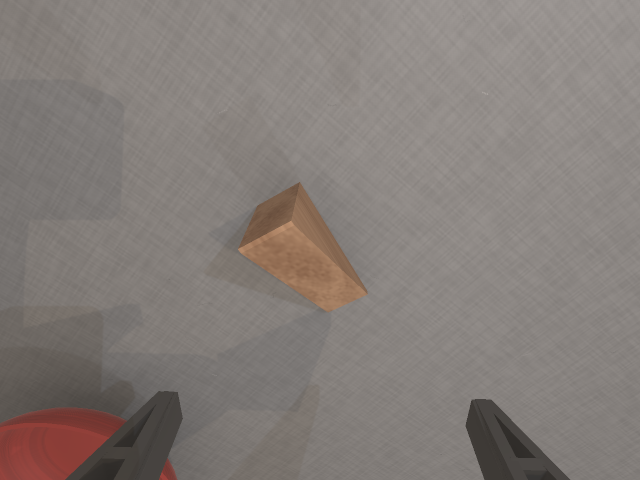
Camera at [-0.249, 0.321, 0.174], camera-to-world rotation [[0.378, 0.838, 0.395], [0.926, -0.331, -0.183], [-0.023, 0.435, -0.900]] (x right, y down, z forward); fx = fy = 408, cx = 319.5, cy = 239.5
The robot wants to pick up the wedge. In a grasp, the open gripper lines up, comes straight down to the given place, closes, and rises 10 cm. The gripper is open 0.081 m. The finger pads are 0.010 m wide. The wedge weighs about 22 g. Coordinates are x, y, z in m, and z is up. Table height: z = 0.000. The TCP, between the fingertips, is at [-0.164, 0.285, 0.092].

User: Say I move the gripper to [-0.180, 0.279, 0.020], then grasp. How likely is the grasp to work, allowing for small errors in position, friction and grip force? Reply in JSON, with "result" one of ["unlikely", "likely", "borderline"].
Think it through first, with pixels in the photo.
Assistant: Open fingertips: [203, 248] and [393, 252]
Their height above the table: 0.020 m
Way in: clear.
The fingers overlap it by 0.020 m from their tips.
Width at the pads: 0.032 m
Once gripped, the pads press on it about 5° from head-on.
Weight: about 22 g
Center of mass: [302, 249], 0.004 m horizontally from the middle of where it's gripped
The pads can hold that.
Answer: {"result": "likely"}

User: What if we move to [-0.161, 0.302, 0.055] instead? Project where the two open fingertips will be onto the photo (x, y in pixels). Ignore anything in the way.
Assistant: [259, 318] and [487, 323]

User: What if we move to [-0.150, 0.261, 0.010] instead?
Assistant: [208, 302] and [374, 306]

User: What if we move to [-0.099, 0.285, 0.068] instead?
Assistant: [283, 466] and [487, 472]
